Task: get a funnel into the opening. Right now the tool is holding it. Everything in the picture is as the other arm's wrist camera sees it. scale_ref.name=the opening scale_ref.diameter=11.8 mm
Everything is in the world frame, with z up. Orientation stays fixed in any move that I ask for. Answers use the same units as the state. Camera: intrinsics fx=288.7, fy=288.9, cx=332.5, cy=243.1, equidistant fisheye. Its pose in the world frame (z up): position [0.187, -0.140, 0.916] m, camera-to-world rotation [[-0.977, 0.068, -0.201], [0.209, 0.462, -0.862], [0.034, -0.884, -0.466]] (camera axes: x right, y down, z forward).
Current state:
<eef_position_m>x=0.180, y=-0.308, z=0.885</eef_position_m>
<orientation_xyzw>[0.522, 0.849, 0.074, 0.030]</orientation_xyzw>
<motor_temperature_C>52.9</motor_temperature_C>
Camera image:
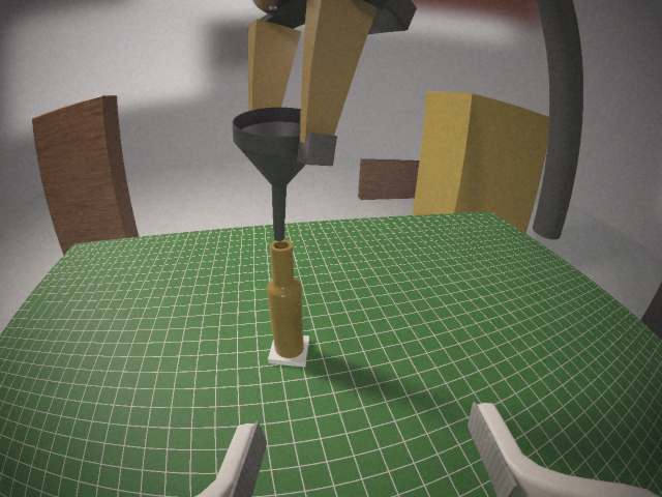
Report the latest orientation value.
[0.522, 0.849, 0.074, 0.030]
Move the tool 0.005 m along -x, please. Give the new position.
x=0.175, y=-0.308, z=0.885
